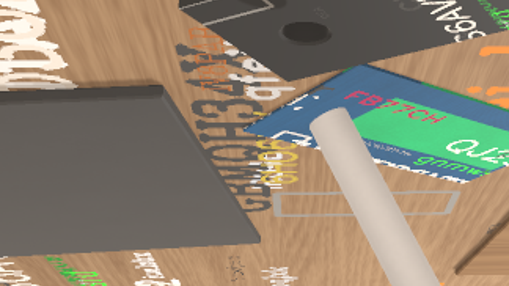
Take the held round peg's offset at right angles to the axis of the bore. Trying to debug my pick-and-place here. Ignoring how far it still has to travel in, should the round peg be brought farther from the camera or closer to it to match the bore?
Closer
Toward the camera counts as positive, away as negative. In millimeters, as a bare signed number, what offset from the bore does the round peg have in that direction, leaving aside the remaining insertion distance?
-2.8
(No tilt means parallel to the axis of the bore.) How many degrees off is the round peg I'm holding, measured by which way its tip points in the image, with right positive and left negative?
-26°
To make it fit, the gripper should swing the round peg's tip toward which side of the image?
Right
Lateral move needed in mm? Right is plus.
-3.3 mm
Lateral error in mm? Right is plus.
3.3 mm
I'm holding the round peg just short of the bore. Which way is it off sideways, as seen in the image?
Right.
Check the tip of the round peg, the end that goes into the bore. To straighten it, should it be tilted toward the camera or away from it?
Away from it
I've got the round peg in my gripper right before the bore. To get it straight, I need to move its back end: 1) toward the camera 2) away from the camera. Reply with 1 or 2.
1
